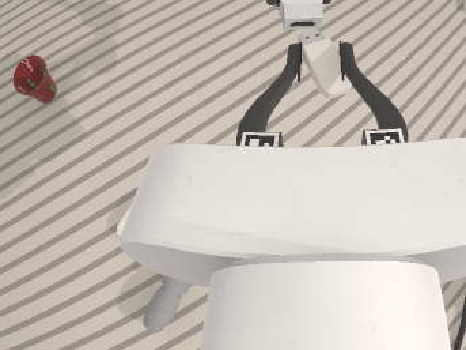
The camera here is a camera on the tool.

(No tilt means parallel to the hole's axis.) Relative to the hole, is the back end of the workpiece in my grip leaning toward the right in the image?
Yes

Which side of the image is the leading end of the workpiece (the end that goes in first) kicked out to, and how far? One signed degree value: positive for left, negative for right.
15.7°

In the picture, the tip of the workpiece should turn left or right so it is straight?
right

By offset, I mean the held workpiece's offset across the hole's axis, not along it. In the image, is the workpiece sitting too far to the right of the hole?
Yes

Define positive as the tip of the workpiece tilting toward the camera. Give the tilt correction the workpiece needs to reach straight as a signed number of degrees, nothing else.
3.6
